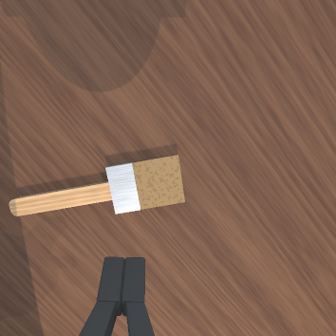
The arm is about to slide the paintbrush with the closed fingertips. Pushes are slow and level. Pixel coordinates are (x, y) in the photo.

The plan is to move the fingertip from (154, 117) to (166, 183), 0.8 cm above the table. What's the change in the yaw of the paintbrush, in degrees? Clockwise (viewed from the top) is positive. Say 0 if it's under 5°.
20
